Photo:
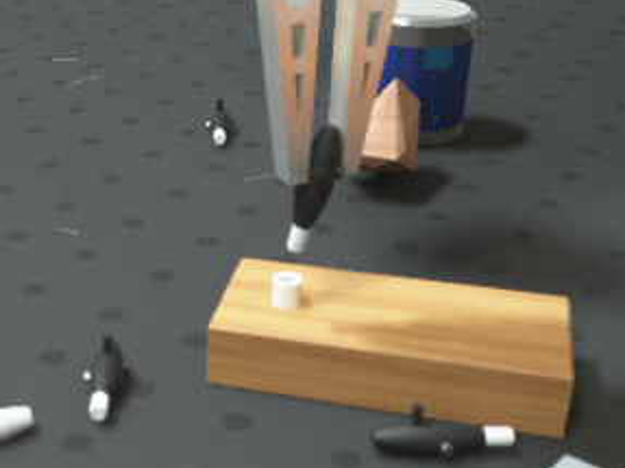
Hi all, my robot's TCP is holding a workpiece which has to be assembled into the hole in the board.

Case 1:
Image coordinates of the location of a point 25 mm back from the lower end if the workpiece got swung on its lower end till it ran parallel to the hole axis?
(301, 141)
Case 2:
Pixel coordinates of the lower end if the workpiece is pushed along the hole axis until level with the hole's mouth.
(292, 300)
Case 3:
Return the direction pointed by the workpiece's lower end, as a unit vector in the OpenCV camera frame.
[-0.18, 0.88, 0.43]
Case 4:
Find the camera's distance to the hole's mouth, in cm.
26.5 cm
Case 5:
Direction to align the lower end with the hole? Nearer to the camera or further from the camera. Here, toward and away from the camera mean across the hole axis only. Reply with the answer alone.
Further
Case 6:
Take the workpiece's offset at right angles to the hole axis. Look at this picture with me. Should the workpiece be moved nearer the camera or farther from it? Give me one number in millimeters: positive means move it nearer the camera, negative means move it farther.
-10 mm
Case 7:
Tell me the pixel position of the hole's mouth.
(287, 278)
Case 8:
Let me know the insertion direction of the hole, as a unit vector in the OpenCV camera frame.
[0.04, 0.89, 0.46]
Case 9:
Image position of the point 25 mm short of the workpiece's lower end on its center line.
(327, 142)
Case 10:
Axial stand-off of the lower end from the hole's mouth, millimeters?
13 mm
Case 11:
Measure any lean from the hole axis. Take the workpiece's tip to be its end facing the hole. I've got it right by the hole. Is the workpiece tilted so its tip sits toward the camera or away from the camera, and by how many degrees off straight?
Tip toward the camera, 4°
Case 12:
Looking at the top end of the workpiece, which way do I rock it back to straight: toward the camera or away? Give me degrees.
Toward the camera, 4°
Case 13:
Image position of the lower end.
(295, 249)
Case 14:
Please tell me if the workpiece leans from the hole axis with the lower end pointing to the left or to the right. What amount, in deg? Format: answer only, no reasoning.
Left, 12°
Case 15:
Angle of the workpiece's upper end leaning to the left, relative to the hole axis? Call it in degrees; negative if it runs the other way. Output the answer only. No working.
-12
